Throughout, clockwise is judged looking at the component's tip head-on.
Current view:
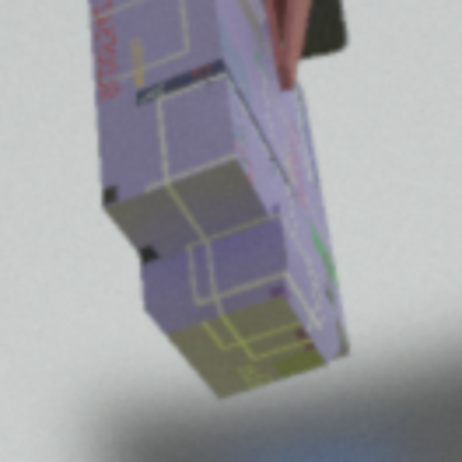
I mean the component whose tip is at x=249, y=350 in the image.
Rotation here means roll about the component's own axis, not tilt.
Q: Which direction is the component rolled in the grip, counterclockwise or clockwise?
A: counterclockwise

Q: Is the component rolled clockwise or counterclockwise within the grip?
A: counterclockwise
